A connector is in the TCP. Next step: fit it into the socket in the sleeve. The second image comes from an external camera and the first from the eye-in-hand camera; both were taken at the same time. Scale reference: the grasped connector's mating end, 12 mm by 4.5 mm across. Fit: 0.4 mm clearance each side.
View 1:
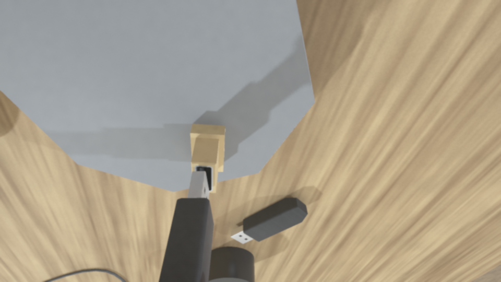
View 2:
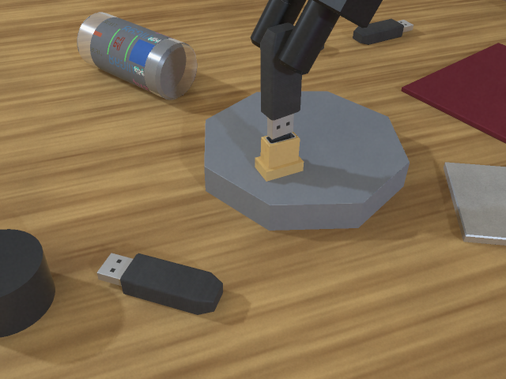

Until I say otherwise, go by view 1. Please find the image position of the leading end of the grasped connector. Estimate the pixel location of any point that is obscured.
(201, 181)

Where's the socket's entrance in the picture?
(204, 179)

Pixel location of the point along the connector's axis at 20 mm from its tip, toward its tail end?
(192, 234)

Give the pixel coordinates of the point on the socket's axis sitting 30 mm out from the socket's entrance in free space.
(192, 262)

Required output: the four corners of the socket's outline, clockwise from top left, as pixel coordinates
(195, 166), (211, 167), (211, 190), (197, 190)

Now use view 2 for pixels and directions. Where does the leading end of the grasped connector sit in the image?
(280, 133)

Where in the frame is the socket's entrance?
(280, 137)

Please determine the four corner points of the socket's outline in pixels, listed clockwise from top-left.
(265, 137), (289, 131), (295, 137), (271, 143)

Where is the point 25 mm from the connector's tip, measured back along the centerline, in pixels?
(281, 85)

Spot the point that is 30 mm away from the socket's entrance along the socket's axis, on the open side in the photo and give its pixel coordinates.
(284, 79)

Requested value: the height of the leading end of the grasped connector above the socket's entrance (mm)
1.5

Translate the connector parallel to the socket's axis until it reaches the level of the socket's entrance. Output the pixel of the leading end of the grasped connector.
(280, 136)

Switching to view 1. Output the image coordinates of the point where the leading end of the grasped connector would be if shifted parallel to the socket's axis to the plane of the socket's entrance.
(201, 178)

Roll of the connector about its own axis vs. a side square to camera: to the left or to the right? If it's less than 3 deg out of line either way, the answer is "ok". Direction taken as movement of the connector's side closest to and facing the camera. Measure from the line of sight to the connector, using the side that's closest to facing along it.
left

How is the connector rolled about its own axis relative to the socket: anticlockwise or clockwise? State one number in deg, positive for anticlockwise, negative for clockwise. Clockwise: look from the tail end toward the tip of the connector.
6

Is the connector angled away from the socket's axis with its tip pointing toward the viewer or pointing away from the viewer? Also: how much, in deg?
2 deg toward

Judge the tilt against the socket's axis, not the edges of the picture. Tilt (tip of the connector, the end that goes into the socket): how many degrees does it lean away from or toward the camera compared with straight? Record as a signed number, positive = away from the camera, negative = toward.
-2°
